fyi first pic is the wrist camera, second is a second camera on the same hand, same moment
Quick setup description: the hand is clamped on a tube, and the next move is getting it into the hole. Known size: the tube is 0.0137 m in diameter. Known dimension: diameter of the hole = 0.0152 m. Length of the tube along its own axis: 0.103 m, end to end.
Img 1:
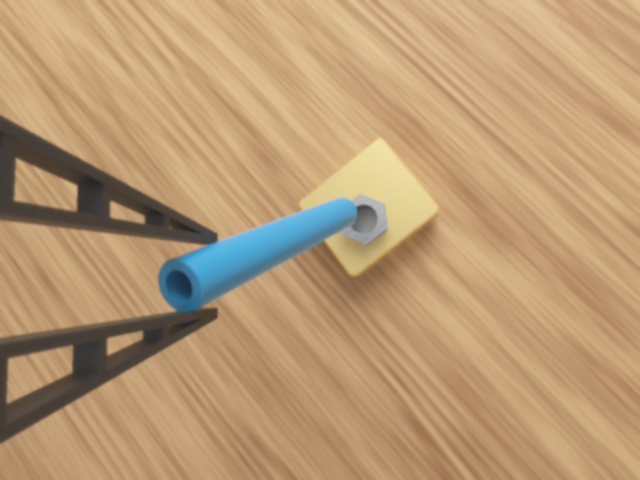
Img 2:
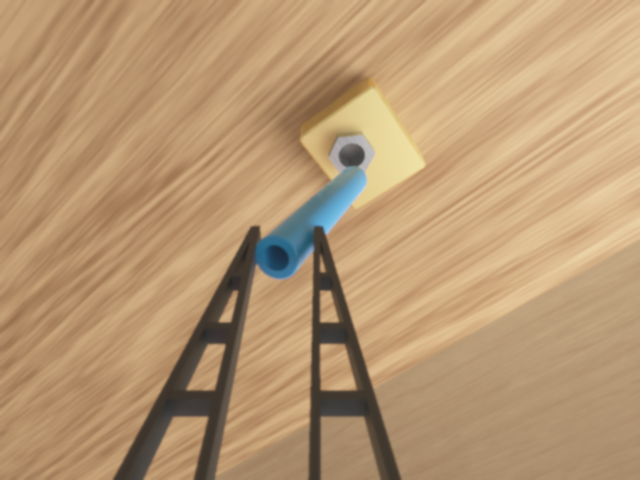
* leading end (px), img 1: (342, 212)
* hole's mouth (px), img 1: (363, 218)
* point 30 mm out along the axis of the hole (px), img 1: (354, 211)
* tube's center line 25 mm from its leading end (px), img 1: (318, 223)
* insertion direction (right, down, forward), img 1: [0.23, 0.07, 0.97]
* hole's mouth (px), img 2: (351, 155)
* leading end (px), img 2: (353, 179)
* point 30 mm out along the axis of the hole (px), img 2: (355, 179)
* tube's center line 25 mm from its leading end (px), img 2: (341, 192)
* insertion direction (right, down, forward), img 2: [0.00, -0.55, 0.84]
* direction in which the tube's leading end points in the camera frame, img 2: [0.28, -0.34, 0.90]
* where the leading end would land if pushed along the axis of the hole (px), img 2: (349, 149)
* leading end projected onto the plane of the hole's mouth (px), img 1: (355, 222)

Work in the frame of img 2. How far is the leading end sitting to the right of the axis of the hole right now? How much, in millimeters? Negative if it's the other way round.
-1.0

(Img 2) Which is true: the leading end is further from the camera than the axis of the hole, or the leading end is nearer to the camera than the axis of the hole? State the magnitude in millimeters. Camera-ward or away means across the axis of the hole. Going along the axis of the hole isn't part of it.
4.0 mm nearer

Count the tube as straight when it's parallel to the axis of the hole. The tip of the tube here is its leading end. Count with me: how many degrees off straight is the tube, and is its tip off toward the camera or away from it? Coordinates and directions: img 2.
15.4 degrees, away from the camera.

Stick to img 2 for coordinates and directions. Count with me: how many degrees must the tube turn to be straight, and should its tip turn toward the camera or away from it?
15.4 degrees, toward the camera.

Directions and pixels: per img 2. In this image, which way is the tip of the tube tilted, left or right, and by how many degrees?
Right, 14.0 degrees

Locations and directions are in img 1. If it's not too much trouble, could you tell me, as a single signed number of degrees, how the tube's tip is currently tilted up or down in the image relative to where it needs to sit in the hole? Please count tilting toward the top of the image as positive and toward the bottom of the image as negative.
+16.5°

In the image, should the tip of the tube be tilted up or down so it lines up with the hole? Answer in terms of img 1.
down
